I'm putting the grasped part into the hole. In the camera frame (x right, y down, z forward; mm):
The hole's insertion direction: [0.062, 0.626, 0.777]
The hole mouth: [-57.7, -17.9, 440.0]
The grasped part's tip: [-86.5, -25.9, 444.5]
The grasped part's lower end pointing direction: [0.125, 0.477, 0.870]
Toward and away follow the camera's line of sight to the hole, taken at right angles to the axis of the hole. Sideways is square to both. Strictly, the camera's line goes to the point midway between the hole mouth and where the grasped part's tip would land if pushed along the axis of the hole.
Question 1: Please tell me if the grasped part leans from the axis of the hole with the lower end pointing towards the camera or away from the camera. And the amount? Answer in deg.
9° away
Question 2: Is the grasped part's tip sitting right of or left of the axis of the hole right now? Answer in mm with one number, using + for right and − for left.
-25
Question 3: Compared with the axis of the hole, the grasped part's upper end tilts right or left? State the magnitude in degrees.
7° left
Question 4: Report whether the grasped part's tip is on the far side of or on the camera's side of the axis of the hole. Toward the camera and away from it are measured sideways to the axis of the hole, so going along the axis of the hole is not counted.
far side
